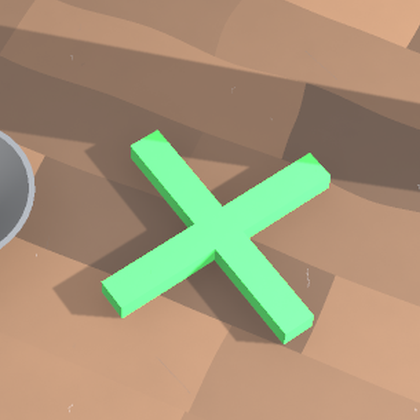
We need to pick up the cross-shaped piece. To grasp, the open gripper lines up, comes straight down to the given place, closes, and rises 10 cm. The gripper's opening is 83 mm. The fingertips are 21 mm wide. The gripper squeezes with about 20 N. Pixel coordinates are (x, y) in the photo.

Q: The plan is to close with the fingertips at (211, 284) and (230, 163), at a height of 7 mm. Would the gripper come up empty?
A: No.
